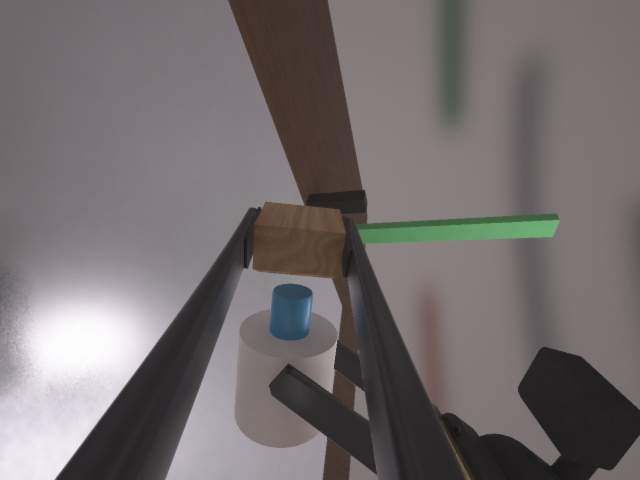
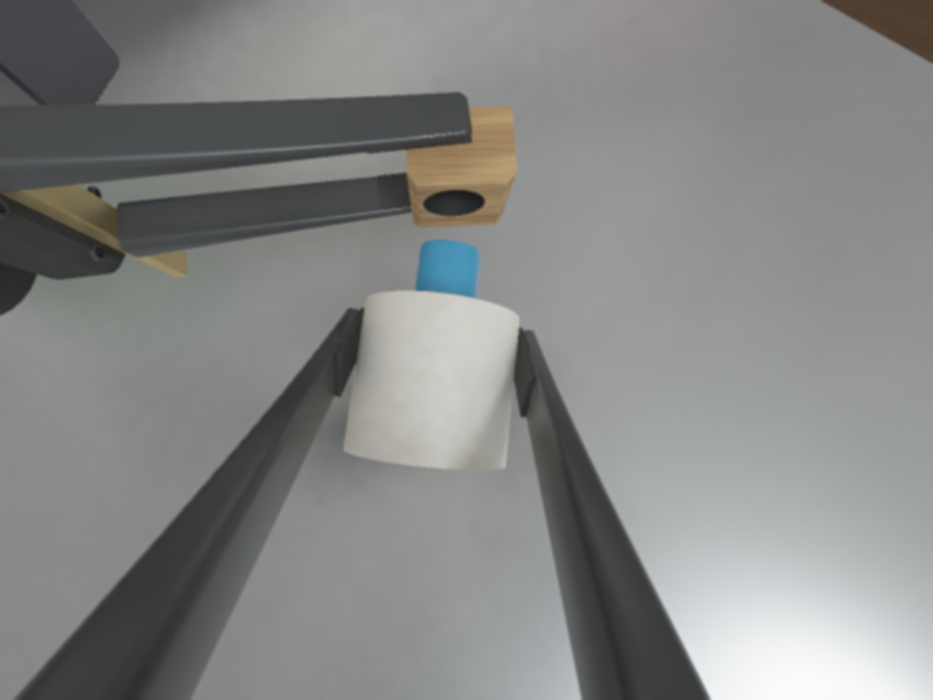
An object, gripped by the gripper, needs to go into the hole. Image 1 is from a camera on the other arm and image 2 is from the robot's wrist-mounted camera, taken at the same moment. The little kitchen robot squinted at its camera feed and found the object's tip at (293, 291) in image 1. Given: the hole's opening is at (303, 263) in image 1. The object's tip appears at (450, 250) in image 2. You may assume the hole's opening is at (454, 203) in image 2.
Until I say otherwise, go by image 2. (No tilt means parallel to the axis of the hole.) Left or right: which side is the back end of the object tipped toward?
Left
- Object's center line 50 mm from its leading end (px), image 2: (430, 416)
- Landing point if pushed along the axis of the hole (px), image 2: (448, 208)
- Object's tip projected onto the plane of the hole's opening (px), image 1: (295, 264)
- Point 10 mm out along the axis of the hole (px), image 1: (301, 283)
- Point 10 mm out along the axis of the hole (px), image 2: (456, 235)
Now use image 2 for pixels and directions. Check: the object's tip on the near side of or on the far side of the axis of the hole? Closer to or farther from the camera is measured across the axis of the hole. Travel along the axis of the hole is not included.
Far side
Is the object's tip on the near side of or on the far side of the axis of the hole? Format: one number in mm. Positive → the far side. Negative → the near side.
+3
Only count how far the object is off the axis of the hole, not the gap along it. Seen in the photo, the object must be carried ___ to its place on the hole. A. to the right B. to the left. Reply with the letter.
A
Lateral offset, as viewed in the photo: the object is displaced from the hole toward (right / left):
Left
